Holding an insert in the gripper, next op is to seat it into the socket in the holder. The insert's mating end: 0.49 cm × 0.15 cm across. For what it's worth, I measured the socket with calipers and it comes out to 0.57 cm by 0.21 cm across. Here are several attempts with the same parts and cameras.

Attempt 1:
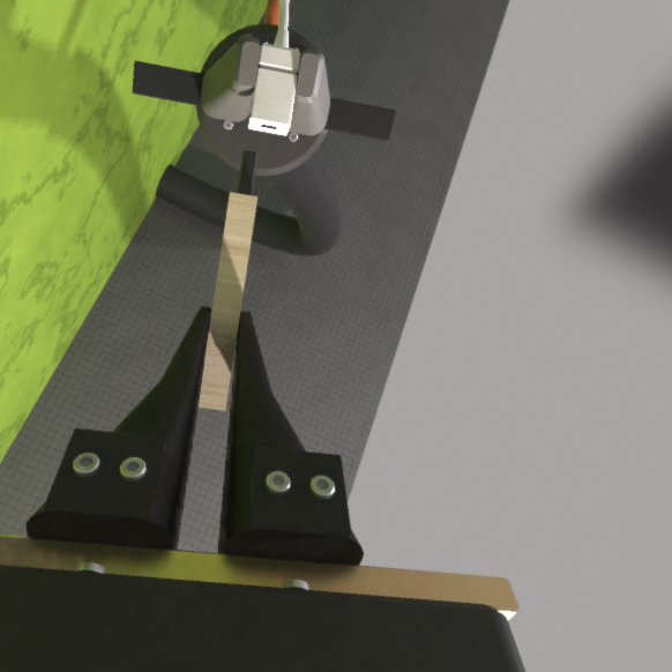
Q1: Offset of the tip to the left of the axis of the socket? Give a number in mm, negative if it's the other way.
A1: 4
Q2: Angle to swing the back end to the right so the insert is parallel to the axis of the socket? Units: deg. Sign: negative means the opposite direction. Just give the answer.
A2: 0
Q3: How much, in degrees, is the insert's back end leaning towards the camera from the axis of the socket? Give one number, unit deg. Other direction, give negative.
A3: 0
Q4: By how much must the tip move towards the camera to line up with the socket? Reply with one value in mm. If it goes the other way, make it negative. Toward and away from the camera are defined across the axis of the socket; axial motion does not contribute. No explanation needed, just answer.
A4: -3

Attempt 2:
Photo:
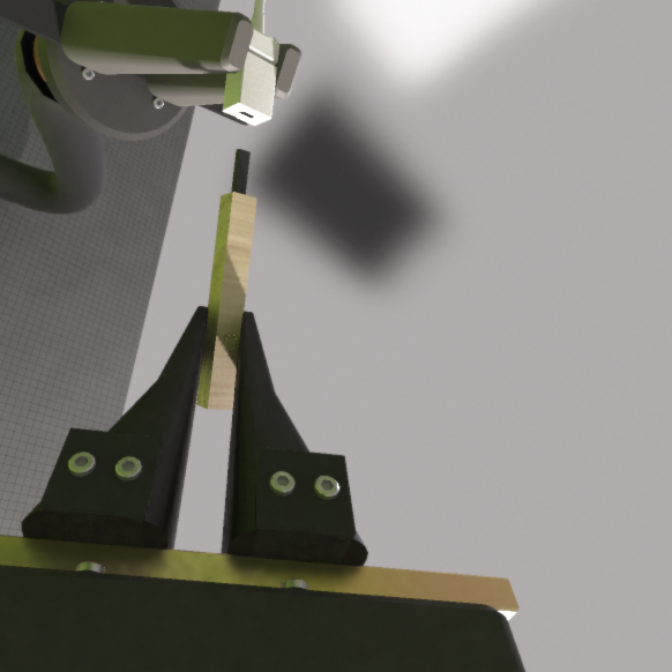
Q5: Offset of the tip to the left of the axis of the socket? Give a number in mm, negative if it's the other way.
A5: 0
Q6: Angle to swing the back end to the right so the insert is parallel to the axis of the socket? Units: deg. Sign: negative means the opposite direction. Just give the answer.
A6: 0
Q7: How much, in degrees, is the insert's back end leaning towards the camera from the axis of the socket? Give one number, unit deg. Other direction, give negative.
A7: 0
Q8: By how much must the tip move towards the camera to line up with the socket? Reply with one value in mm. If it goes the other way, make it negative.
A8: 2

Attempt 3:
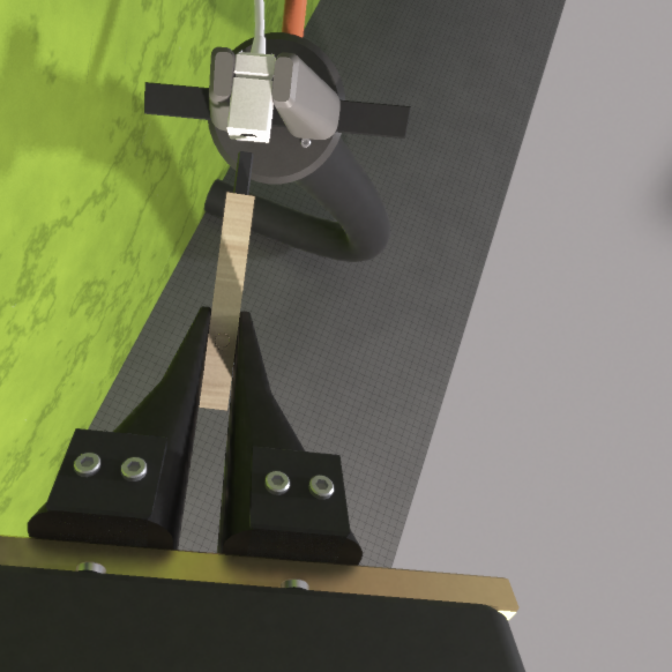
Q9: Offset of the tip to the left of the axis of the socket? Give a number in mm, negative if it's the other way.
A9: 0
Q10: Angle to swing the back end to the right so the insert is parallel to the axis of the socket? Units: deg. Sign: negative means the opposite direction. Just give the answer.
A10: 1
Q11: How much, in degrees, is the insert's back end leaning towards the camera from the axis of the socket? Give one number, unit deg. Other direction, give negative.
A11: 1
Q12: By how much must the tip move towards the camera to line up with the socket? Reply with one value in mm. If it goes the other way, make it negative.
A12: 0
